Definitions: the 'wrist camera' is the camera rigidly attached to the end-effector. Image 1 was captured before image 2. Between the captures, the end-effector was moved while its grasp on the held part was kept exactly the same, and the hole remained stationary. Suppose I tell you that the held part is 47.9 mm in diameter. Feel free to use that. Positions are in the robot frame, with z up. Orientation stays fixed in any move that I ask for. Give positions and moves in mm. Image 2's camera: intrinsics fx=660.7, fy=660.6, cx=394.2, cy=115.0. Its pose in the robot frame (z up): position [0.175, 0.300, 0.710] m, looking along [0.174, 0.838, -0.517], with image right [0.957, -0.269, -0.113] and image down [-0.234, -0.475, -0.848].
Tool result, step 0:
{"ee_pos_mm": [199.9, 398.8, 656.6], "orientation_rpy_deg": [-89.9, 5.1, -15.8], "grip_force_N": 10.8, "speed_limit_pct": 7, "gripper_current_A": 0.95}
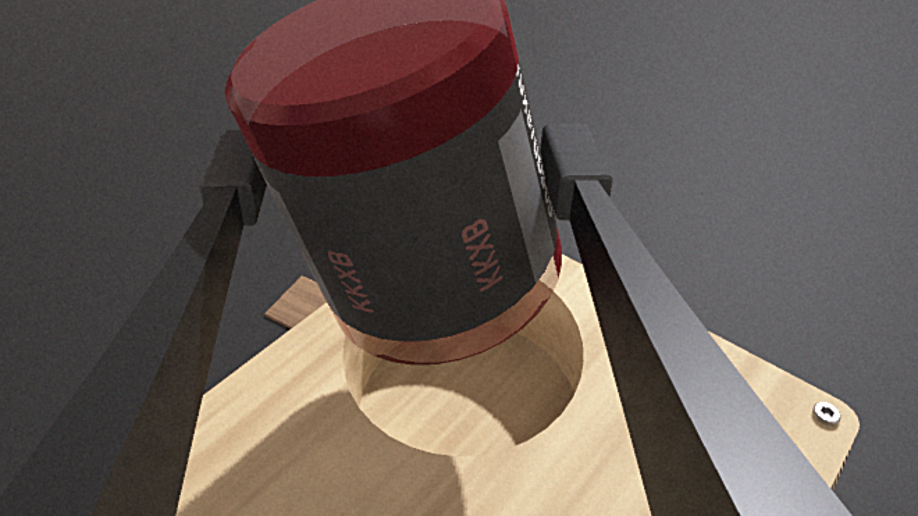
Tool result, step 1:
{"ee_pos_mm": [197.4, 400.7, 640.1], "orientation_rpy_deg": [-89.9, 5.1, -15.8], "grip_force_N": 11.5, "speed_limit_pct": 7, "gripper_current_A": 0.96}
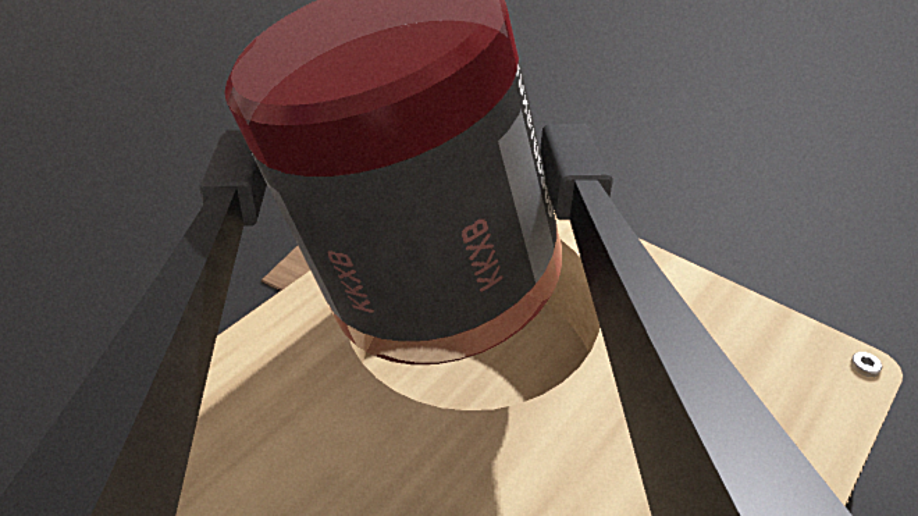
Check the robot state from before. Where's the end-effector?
[197.4, 400.7, 640.1]
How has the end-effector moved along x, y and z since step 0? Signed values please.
[-2.5, 1.9, -16.5]
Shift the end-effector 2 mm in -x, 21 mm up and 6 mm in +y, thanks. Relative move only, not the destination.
[-2.0, 6.0, 21.0]
